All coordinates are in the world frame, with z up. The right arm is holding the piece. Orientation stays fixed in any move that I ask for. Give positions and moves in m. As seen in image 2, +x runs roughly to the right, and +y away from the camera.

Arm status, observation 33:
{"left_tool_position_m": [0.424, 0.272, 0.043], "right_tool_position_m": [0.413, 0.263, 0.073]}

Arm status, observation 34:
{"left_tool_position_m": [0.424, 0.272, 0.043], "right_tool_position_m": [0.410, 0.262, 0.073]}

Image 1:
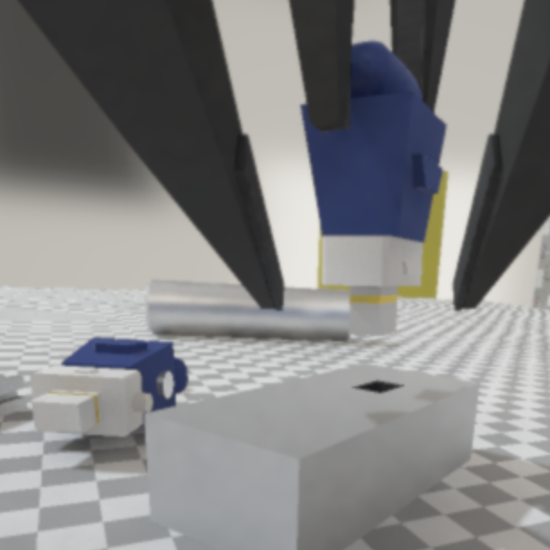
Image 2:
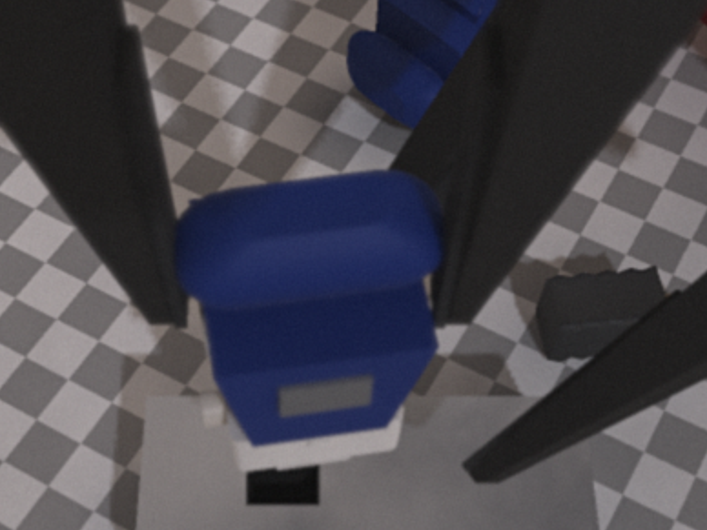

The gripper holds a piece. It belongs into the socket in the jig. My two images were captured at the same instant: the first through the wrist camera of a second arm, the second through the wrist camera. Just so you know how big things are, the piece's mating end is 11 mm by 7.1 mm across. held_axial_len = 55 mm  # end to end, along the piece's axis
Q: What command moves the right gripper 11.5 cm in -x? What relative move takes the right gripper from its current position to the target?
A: [-0.115, 0.000, 0.000]
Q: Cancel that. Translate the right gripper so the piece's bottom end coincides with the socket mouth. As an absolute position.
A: [0.406, 0.262, 0.060]
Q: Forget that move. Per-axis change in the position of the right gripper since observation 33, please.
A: [-0.003, -0.001, 0.000]
